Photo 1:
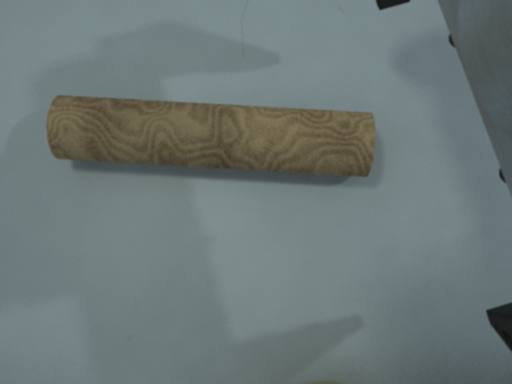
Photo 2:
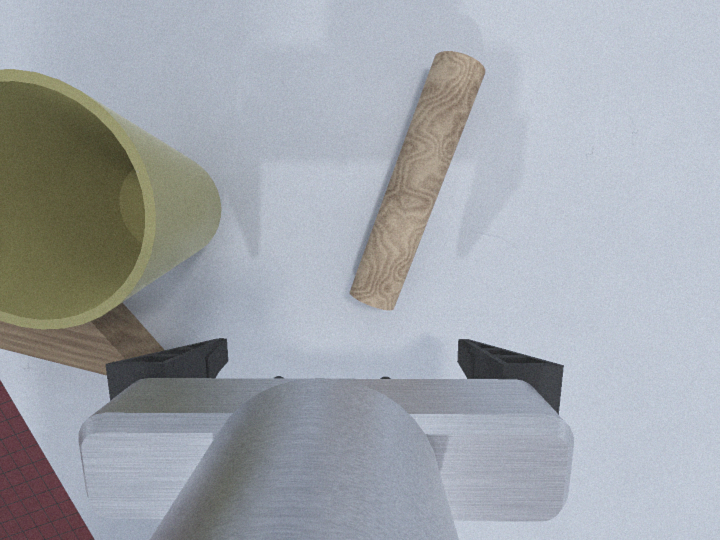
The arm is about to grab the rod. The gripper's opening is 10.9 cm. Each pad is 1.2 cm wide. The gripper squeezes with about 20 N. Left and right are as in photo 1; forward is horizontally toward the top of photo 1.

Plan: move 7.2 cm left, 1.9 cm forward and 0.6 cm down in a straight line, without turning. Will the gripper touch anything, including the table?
No
